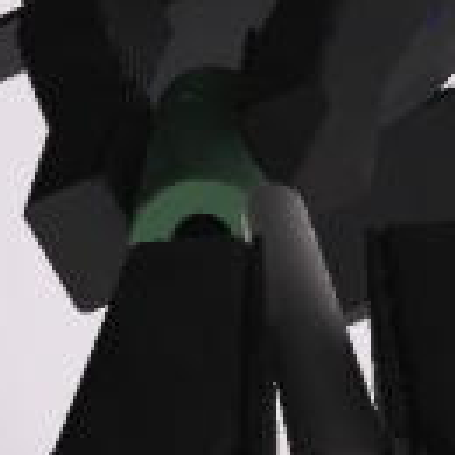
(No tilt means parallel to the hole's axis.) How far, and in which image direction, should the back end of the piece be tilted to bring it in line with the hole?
3.2° to the left

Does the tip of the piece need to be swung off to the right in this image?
Yes.

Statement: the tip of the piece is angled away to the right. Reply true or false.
false

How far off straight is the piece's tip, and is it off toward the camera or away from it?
6.6°, away from the camera

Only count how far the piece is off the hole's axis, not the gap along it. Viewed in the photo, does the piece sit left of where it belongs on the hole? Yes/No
No

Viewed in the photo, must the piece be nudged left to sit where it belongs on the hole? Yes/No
Yes

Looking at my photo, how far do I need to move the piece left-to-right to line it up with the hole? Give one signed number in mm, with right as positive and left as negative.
-5.8 mm

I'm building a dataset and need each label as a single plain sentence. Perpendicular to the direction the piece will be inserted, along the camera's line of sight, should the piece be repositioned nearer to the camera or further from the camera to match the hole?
It should be repositioned further from the camera.
